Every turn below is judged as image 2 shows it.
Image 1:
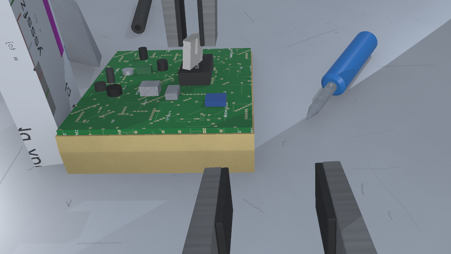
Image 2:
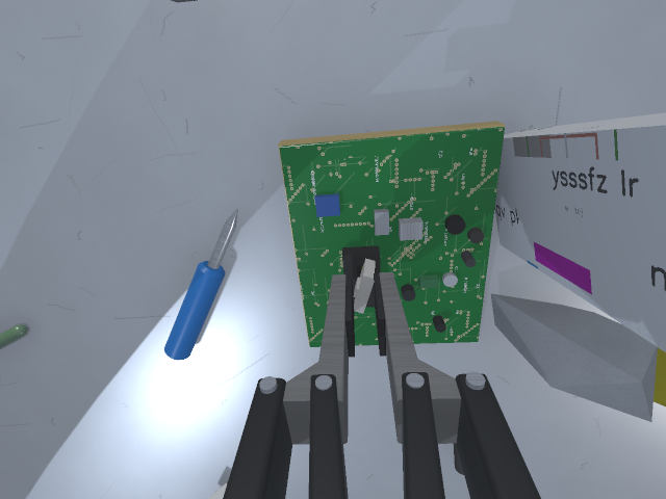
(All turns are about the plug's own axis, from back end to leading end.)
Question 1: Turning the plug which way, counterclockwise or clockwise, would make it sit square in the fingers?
counterclockwise
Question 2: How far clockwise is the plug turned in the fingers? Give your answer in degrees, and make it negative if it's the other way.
17.7
